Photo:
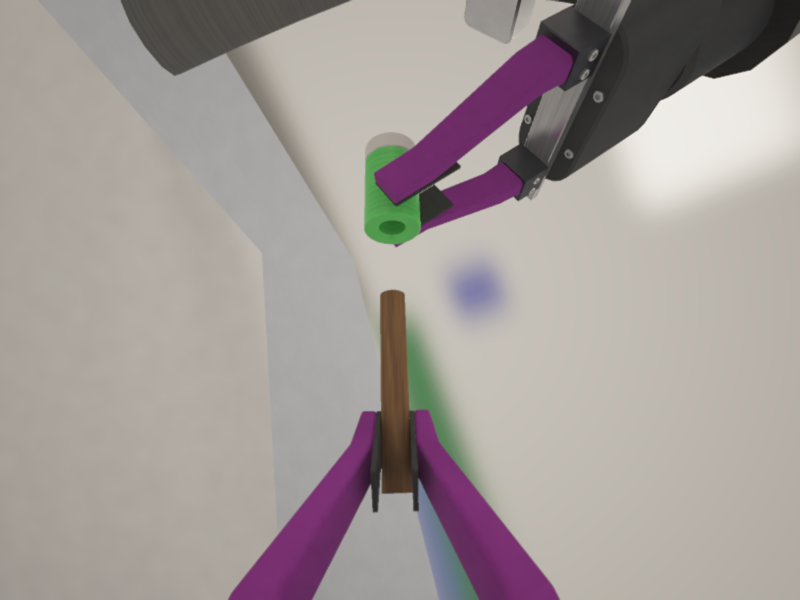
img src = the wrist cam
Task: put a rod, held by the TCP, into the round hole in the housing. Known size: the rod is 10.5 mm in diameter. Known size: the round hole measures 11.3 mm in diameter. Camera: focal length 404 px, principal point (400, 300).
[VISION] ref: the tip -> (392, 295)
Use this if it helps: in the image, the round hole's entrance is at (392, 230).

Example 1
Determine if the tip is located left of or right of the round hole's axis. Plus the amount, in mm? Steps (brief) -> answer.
Tip at (392, 295), round hole at (392, 230)
Gap along the axis ≈ 24.9 mm
Pushed straight in, it lands at (391, 244)
Its miss has a component of 0.9 px left
Scale that way ≈ 2.32 px/mm
Offset = 0.9 / 2.32 = 0.4 mm
Answer: 0.4 mm left

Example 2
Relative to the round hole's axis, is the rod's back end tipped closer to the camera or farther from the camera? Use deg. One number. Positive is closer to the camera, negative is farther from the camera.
3

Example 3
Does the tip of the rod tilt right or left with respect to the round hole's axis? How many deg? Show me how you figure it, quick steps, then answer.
Tip at (392, 295)
50 mm back along its center line: (395, 417)
If it were straight, that would be at (394, 418)
The difference has a component of 0.8 px right
At about 2.72 px/mm, that's 0.8 / 2.72 = 0.3 mm
Its back end leans asin(0.3 / 50) = 0° that way
Answer: 0°

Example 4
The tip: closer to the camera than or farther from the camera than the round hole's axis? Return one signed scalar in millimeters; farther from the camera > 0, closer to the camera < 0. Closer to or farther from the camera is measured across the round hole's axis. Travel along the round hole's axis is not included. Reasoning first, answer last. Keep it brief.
Tip at (392, 295), round hole at (392, 230)
Gap along the axis ≈ 24.9 mm
Pushed straight in, it lands at (391, 244)
Its miss has a component of 14.2 px farther from the camera
Scale that way ≈ 1.25 px/mm
Offset = 14.2 / 1.25 = 11.4 mm
Answer: 11.4

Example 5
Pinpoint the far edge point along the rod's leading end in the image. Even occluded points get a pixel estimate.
(392, 301)

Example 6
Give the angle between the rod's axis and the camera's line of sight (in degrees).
63

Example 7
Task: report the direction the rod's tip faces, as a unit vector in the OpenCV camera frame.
[-0.03, -0.89, 0.45]

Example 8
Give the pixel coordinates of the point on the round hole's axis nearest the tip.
(393, 283)

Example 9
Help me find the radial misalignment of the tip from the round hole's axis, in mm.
11.4
